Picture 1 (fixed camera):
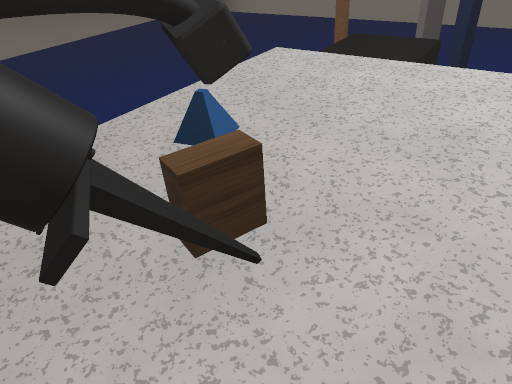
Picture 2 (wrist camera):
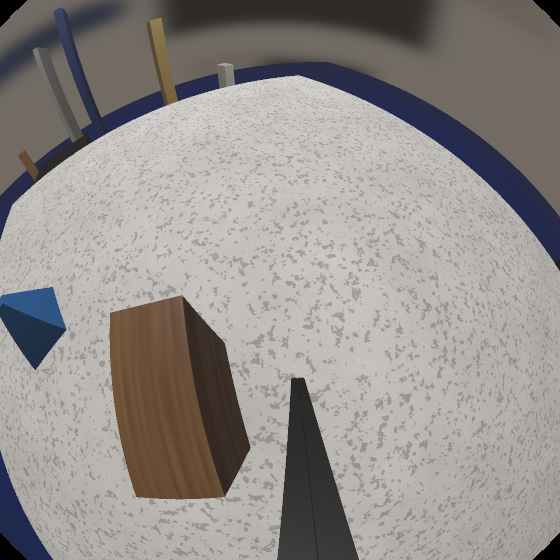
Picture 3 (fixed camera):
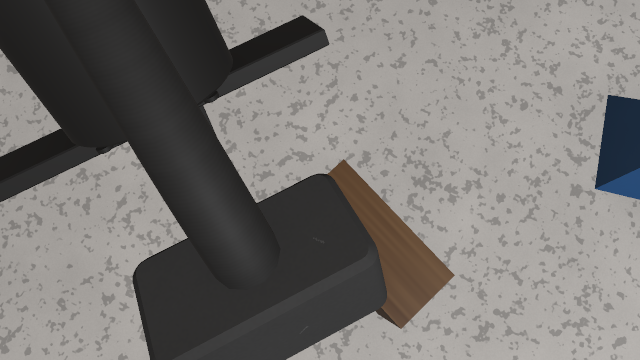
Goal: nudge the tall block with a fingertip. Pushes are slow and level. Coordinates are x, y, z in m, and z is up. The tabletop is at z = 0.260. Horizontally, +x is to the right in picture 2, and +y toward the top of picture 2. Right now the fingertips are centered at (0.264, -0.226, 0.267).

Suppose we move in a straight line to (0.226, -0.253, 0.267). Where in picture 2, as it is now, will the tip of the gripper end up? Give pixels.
(219, 429)

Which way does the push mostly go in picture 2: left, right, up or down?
left

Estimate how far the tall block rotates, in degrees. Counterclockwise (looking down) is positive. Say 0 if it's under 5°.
-31

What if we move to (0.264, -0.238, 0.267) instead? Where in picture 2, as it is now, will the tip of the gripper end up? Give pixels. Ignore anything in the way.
(297, 403)

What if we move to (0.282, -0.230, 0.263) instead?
(329, 387)

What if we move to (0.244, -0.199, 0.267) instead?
(257, 327)

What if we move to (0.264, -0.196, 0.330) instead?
(312, 256)
